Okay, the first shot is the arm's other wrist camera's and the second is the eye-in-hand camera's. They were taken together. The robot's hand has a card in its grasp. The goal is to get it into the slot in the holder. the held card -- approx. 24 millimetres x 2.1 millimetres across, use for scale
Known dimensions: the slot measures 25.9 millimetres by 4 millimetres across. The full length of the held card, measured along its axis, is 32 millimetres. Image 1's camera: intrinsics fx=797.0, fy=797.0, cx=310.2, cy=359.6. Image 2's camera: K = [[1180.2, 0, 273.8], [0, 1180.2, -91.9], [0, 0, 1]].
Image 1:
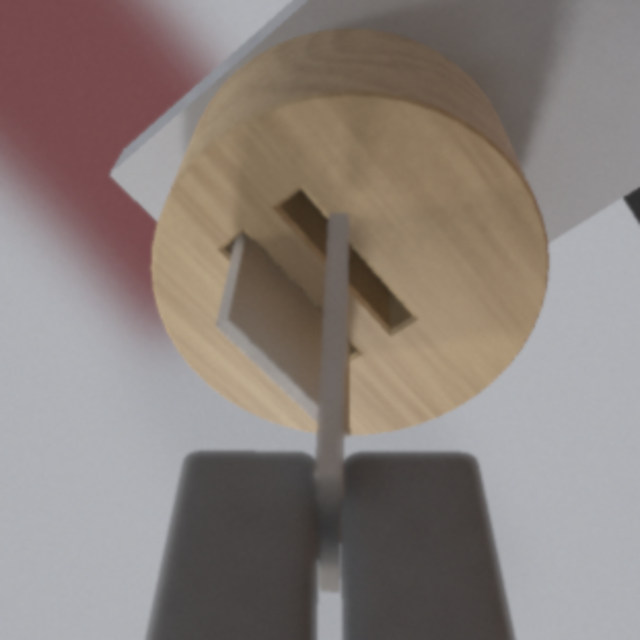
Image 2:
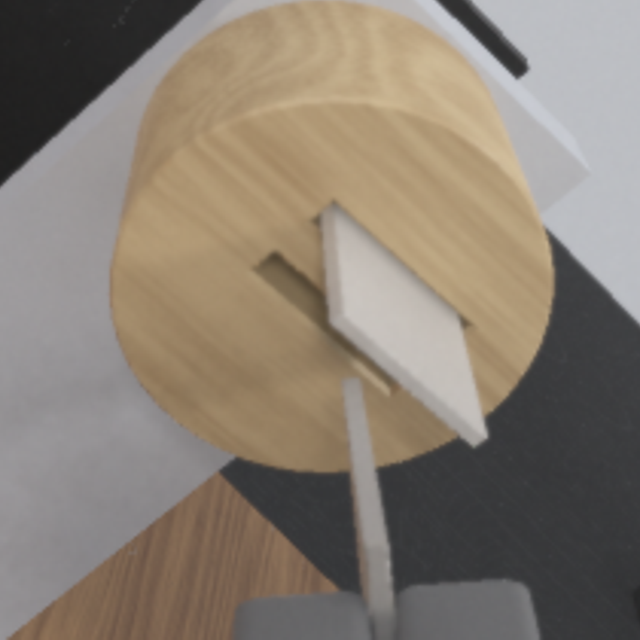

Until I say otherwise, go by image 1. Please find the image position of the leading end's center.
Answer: [338, 290]
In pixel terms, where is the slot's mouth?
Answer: [349, 265]
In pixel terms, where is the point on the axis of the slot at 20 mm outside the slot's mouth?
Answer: [350, 347]
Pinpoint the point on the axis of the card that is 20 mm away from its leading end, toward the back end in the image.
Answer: [333, 432]
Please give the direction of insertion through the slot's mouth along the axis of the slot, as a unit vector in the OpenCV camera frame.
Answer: [0.03, -0.59, 0.80]
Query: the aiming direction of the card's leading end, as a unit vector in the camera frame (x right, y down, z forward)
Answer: [0.05, -0.78, 0.62]
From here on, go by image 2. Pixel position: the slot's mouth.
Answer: [333, 324]
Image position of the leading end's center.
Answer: [360, 477]
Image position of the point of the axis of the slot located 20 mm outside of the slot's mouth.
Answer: [343, 439]
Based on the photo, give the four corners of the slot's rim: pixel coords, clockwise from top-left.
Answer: [252, 273], [275, 254], [412, 374], [390, 391]
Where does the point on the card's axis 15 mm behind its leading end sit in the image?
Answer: [371, 556]
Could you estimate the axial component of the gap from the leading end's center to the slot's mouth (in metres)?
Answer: 0.018 m
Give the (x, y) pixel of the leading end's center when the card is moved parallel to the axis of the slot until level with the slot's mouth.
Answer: [349, 368]
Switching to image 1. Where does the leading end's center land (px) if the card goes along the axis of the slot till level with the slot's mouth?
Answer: [339, 219]
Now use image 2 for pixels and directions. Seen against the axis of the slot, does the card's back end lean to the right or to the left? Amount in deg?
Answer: Right, 1°
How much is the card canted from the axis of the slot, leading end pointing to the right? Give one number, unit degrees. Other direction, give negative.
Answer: -1
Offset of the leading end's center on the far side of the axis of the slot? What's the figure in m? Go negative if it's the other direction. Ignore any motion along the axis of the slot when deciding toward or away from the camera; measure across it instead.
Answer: +0.007
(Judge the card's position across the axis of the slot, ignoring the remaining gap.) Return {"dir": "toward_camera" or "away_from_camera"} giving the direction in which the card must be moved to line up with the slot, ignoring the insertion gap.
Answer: {"dir": "toward_camera"}
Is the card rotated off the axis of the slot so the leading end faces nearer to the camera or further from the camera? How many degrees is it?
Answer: Further, 15°
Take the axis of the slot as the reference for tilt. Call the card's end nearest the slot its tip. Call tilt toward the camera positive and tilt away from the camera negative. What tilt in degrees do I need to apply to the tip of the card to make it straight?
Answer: +15°
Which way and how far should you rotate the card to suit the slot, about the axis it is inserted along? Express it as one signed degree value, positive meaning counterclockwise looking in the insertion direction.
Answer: +39°
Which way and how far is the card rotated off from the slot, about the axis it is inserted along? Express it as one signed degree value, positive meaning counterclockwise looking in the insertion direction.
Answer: -39°
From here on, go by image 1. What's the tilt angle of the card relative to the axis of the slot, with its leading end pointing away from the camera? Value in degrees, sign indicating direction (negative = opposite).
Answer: -15
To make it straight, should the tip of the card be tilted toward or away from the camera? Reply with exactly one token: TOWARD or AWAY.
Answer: AWAY
